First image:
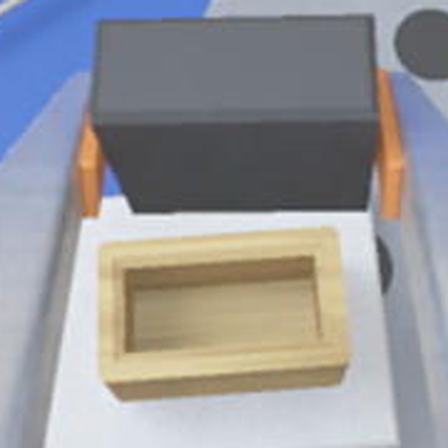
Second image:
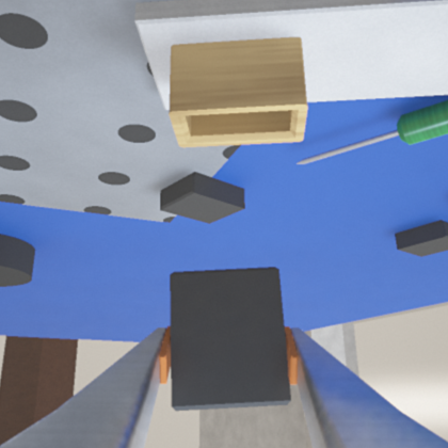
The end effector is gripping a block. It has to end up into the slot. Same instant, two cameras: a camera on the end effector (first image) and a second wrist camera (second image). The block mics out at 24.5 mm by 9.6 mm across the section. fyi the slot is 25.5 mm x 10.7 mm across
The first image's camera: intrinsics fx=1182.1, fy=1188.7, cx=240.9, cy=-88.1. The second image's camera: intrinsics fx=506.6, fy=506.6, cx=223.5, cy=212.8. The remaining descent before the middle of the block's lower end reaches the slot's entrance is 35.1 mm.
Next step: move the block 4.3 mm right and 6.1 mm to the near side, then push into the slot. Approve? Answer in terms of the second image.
No. Swing the block's rear end 2° left, pivoting on its leading end. Roll it 4° counterclockwise, as seen from its rear end. Then make that move, and slide it straight in.

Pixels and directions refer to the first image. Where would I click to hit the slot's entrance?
(221, 301)

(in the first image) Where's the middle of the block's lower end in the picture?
(250, 170)

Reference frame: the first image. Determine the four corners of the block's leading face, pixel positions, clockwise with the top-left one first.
(145, 136), (356, 132), (359, 206), (142, 209)

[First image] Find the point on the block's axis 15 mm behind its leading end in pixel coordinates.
(242, 122)

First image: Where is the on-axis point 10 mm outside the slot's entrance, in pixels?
(218, 283)

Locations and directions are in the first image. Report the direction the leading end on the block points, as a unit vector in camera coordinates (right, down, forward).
[0.05, 0.50, 0.87]

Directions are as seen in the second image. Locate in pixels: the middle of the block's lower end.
(224, 273)

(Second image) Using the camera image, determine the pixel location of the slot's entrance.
(239, 127)

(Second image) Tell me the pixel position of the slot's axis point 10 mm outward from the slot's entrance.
(240, 164)

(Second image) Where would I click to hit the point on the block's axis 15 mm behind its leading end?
(227, 339)

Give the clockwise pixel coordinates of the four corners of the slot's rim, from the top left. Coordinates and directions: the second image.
(184, 118), (292, 112), (290, 135), (190, 140)

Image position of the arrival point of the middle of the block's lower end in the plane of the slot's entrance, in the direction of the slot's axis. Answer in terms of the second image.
(222, 140)

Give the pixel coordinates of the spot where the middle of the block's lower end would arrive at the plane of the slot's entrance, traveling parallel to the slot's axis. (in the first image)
(253, 252)

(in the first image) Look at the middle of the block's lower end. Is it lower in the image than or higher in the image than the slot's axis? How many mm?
6.2 mm higher

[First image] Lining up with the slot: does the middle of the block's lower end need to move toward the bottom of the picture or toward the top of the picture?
Down
